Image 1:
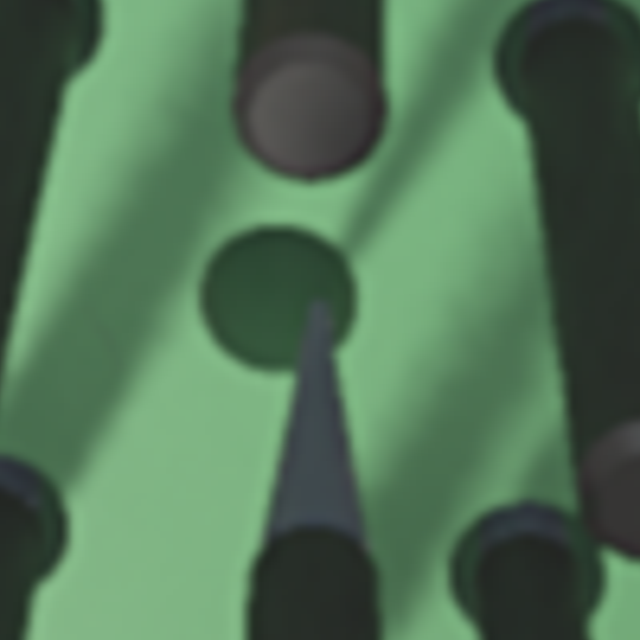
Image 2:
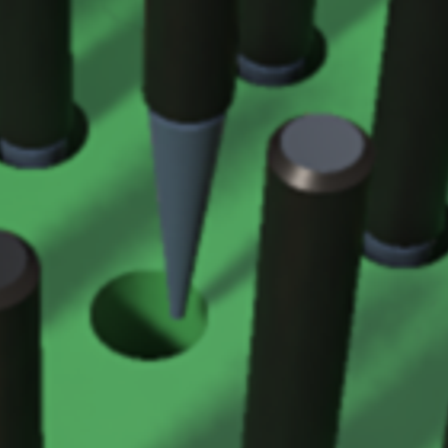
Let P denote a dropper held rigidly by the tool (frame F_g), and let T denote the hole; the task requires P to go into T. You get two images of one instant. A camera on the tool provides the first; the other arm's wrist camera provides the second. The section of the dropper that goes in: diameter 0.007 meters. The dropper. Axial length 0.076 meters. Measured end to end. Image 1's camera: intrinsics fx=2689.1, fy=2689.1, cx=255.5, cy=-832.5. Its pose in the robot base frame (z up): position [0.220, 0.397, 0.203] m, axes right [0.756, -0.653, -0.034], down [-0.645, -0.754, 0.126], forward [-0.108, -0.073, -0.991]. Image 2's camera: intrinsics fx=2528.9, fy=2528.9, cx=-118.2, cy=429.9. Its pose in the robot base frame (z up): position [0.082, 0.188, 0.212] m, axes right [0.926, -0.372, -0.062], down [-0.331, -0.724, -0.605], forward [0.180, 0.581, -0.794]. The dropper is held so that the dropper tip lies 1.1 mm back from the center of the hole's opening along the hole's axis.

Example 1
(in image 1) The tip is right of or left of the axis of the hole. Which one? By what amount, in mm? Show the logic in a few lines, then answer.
Tip at (319, 310), hole at (278, 299)
Gap along the axis ≈ 1.1 mm
Pushed straight in, it lands at (319, 301)
Its miss has a component of 40.5 px right
Scale that way ≈ 14.56 px/mm
Offset = 40.5 / 14.56 = 2.8 mm
So: Right, 2.8 mm
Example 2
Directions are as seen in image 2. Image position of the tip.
(177, 314)
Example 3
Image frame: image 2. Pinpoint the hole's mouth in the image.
(148, 314)
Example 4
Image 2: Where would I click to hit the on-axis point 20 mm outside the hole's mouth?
(153, 167)
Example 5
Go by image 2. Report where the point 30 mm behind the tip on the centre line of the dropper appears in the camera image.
(188, 83)
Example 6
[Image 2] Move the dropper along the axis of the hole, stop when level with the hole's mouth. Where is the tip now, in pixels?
(177, 321)
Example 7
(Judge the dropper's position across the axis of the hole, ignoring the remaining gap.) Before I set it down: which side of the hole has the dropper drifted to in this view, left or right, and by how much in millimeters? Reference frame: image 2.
Right, 2.7 millimeters
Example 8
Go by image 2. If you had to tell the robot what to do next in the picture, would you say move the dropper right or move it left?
I'd say move it left.
